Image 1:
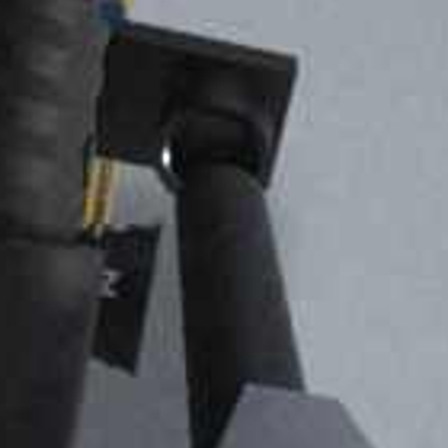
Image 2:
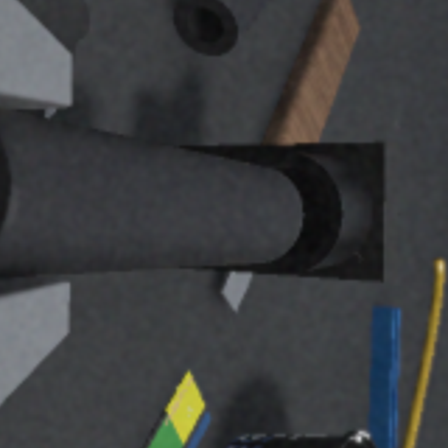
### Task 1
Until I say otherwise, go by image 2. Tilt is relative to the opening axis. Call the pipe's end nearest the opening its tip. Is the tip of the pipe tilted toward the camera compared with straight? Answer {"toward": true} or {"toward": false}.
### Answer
{"toward": false}

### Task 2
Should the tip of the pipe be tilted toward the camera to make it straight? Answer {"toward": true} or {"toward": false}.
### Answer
{"toward": true}

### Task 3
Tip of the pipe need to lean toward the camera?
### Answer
Yes

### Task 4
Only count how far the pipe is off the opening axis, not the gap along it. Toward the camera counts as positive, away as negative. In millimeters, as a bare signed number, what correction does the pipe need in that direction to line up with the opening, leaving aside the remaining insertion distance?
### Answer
-3

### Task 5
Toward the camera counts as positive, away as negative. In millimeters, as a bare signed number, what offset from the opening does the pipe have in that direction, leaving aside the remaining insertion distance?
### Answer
3

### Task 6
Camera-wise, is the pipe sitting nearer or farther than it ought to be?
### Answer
nearer

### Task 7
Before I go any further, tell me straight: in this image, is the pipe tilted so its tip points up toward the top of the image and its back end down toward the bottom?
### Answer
No

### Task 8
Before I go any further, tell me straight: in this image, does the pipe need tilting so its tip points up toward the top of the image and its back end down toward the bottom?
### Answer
Yes

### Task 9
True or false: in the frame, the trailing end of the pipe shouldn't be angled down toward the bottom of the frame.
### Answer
False
